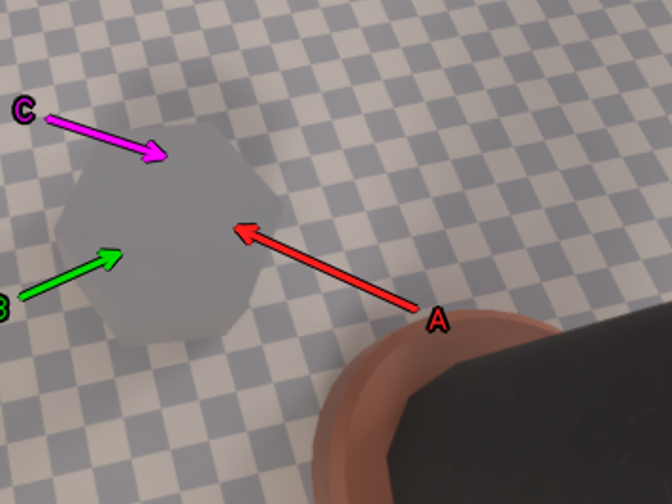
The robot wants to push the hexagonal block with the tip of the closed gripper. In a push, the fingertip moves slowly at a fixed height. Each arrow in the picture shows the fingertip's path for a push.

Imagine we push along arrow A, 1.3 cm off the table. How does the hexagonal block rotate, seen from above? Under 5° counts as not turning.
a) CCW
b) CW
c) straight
a
